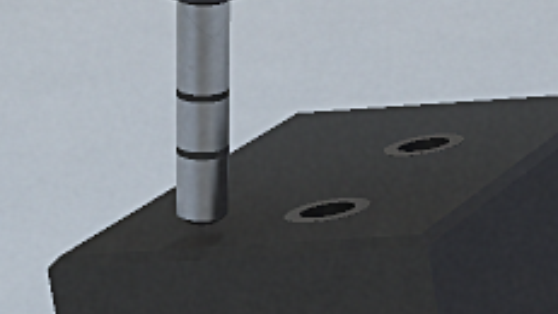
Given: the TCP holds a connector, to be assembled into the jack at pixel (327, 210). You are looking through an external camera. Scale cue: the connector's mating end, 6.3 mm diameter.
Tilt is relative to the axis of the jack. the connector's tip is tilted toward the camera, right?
no

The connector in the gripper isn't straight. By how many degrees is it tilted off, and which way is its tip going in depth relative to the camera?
9°, tip away from the camera

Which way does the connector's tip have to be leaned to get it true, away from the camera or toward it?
Toward

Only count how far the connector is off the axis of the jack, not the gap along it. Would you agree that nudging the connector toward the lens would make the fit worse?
Yes

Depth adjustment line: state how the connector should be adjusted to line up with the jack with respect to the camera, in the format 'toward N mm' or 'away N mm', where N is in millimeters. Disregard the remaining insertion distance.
away 3 mm

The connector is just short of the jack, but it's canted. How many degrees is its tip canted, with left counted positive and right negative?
+9°

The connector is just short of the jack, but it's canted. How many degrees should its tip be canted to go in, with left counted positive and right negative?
-9°

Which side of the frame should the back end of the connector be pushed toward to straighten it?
Left

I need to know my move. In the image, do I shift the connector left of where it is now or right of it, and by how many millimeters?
Right of it, 15 mm

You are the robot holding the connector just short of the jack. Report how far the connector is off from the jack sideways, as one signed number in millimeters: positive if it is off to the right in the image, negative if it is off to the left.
-15 mm
